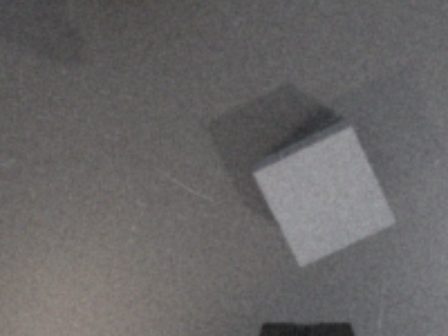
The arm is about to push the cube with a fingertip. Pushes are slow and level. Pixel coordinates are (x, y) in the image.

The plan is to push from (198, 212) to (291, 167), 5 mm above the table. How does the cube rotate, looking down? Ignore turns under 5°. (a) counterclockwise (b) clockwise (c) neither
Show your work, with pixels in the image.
In the image, it goes mostly right.
The center of mass is at (324, 188). Projected to the push's height, it's at (322, 182).
The push's line passes above the center of mass.
Pushing right, above the center of mass, turns it clockwise.
Answer: b
